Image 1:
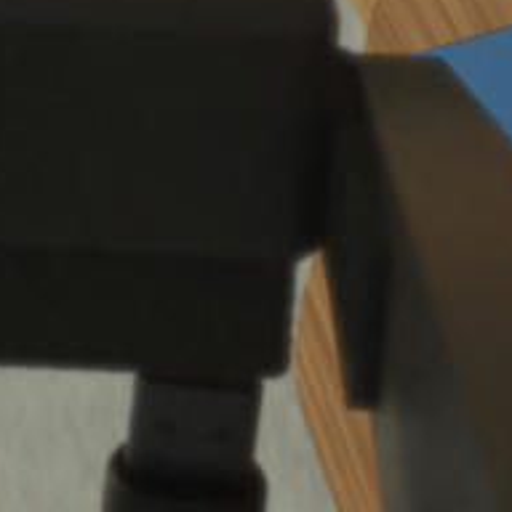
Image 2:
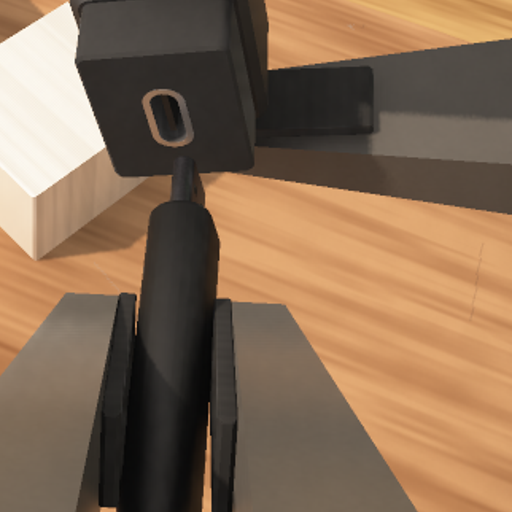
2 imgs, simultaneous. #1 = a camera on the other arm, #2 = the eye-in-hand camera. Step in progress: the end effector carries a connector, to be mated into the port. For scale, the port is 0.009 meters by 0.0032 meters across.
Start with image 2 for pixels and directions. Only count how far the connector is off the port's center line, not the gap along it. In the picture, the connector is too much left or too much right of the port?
Too much right
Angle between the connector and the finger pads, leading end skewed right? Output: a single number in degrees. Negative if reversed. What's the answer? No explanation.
2.2
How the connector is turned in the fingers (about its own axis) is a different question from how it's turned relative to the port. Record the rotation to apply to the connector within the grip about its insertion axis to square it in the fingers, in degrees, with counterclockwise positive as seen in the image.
-13.8°
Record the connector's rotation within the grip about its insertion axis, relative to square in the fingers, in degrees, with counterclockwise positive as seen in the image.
+13.8°
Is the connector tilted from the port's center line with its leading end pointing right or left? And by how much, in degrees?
Right, 1.6°
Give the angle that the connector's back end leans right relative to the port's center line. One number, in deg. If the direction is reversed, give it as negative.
-1.6
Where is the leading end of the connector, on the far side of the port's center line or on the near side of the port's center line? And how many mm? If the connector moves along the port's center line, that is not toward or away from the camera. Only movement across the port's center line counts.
Far side, 5.8 mm
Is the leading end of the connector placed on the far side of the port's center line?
Yes
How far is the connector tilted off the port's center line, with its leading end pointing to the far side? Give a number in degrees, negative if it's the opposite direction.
3.0
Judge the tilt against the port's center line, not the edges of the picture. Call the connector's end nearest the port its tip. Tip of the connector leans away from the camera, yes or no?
Yes
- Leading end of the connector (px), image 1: [199, 374]
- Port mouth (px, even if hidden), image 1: [104, 303]
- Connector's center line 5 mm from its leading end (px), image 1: [191, 442]
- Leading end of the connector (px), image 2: [190, 177]
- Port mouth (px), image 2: [168, 118]
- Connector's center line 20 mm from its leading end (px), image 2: [176, 328]
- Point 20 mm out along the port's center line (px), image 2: [157, 272]
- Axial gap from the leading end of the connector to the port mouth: 3.8 mm
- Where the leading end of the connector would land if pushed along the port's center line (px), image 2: [191, 150]
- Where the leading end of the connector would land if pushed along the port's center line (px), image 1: [203, 320]
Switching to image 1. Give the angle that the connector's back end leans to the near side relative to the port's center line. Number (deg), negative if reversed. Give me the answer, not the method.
-0.8
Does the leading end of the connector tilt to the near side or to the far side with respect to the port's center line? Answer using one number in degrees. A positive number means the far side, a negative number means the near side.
-0.8
